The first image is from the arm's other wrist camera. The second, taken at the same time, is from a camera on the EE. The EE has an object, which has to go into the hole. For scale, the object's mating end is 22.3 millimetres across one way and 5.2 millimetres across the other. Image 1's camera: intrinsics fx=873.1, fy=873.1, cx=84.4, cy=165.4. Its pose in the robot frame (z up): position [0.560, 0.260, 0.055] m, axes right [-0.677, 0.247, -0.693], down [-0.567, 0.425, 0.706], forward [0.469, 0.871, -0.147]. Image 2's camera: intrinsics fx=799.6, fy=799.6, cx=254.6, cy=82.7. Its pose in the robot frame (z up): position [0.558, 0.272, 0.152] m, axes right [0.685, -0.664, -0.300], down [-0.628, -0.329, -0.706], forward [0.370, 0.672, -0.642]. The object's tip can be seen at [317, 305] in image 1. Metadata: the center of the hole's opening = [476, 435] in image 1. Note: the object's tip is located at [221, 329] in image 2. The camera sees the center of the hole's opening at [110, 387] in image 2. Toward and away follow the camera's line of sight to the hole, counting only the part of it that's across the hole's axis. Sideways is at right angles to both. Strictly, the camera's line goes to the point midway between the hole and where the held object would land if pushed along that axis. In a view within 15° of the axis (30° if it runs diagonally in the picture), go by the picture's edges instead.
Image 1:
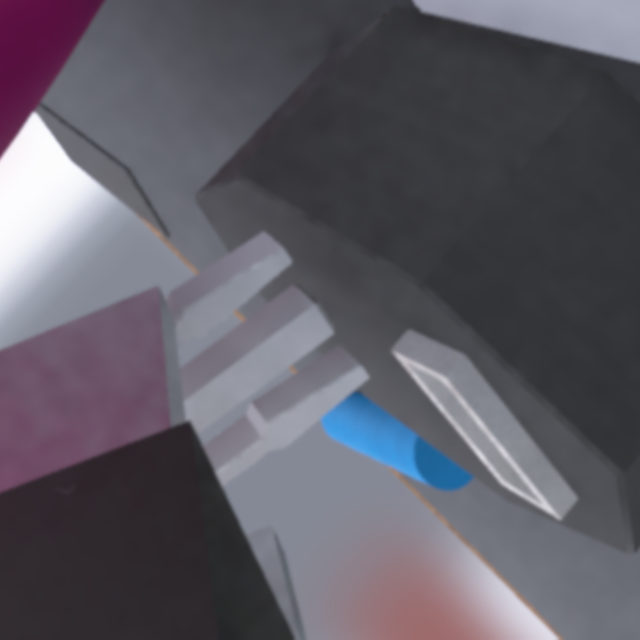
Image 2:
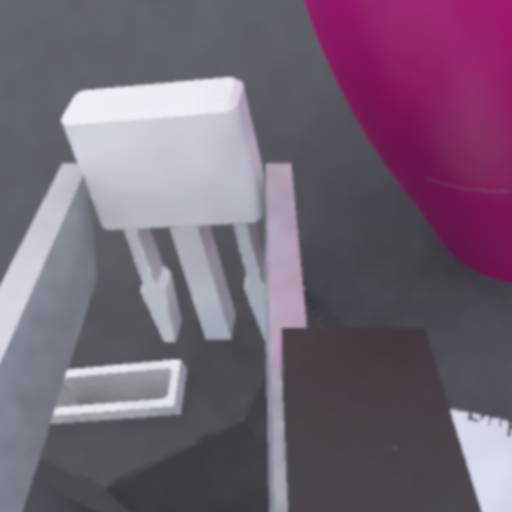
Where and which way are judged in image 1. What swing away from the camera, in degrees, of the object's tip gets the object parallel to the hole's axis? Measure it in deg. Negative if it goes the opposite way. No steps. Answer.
+4
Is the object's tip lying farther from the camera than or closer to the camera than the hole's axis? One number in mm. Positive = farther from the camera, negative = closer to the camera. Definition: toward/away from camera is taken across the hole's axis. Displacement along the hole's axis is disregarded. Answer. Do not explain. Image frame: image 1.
-8.2
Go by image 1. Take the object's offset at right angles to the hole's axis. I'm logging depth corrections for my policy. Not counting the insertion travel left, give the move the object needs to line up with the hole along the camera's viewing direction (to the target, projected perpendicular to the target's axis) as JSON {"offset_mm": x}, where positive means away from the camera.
{"offset_mm": 8.2}
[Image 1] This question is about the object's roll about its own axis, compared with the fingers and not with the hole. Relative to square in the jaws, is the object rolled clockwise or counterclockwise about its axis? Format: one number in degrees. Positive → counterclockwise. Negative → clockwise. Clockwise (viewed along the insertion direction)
-8
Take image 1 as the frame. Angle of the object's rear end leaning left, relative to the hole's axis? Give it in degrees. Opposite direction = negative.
+12
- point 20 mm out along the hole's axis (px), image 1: [357, 577]
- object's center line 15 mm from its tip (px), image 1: [207, 387]
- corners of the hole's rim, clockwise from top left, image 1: [404, 361], [442, 380], [545, 507], [505, 482]
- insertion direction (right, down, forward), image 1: [0.69, -0.71, 0.15]
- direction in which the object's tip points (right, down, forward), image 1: [0.80, -0.60, 0.00]
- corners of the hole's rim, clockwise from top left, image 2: [56, 377], [172, 367], [167, 398], [48, 408]
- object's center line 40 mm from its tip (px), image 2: [165, 146]
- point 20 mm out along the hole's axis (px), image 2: [57, 330]
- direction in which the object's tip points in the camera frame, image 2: [0.19, 0.84, 0.51]
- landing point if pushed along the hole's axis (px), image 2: [225, 334]
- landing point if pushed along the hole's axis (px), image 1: [329, 292]
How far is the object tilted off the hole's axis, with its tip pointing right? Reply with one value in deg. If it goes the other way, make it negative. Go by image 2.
-11
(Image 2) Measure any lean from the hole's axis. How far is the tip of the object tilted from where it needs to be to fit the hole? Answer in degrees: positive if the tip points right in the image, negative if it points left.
-11°
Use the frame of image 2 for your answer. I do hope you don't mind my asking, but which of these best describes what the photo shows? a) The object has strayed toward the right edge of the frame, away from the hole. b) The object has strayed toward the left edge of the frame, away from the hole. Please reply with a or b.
a
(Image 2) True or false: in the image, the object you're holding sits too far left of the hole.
False
